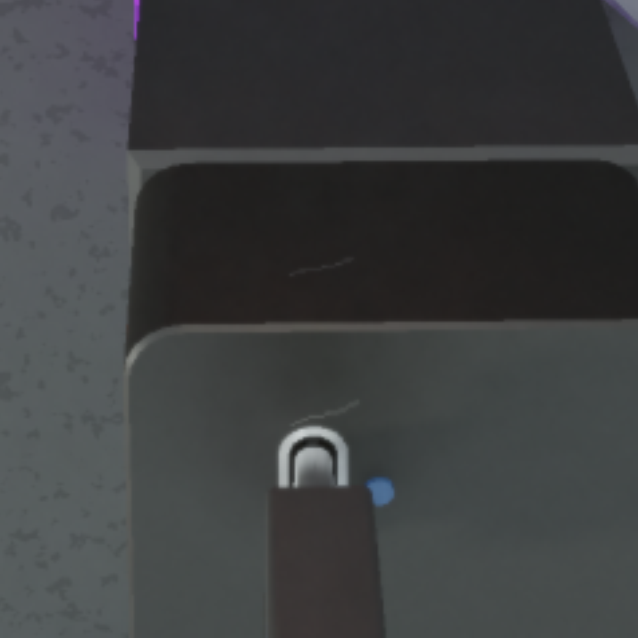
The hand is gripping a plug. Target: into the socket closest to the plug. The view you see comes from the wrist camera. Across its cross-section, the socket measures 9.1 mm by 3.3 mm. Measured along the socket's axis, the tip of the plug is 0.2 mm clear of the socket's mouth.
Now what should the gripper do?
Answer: It's lined up and straight, so slide it straight in.
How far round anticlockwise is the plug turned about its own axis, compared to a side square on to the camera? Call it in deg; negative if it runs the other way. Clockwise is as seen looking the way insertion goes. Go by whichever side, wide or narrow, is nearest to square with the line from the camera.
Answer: -3
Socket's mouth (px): (312, 489)
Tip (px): (312, 494)
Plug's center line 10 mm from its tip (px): (319, 611)
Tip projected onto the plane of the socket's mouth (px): (312, 492)
